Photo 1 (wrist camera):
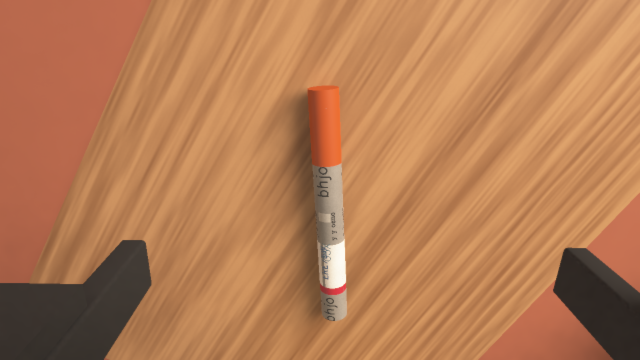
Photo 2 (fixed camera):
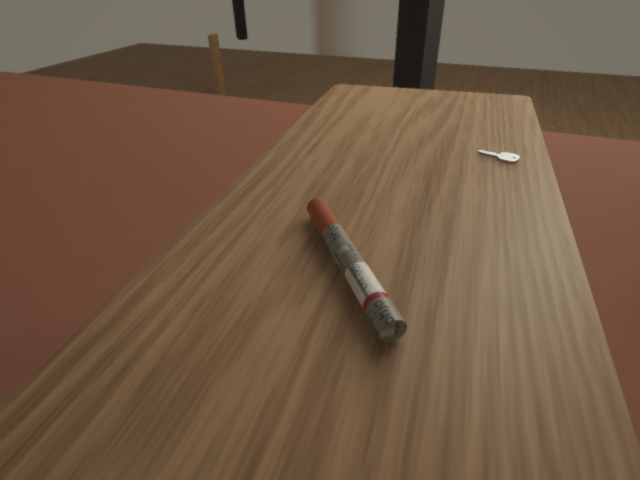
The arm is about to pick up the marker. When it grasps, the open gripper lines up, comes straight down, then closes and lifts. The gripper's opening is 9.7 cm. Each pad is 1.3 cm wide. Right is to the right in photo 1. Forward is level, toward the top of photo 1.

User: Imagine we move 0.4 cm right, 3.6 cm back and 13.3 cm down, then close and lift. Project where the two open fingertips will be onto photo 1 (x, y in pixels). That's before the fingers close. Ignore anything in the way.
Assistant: (254, 189) and (423, 193)

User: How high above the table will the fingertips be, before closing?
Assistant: 0.4 cm

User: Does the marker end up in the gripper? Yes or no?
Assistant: Yes
